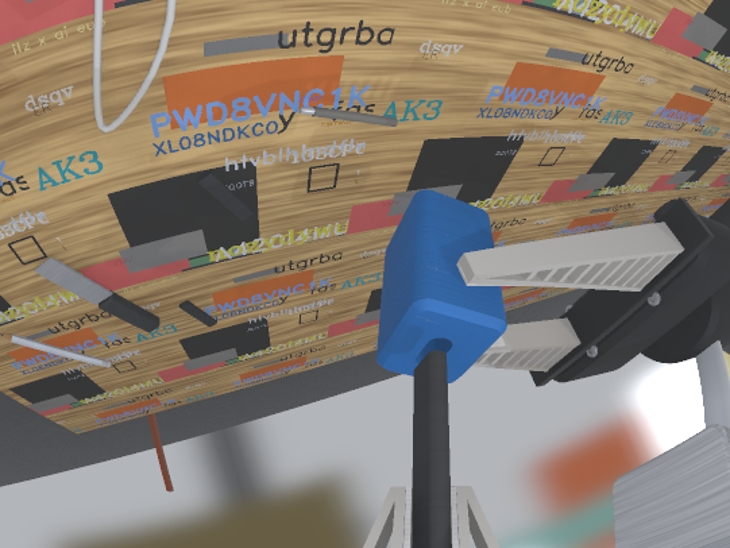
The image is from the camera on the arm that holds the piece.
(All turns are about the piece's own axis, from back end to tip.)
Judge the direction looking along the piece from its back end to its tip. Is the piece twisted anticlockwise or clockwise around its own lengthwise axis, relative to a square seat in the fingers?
Clockwise
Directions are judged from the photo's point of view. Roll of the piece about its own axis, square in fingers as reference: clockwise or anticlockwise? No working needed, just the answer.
Clockwise
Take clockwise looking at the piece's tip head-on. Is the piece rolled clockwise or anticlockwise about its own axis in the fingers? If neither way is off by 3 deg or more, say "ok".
Anticlockwise
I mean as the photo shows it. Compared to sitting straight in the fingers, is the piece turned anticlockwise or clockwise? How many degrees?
Clockwise, 24 deg
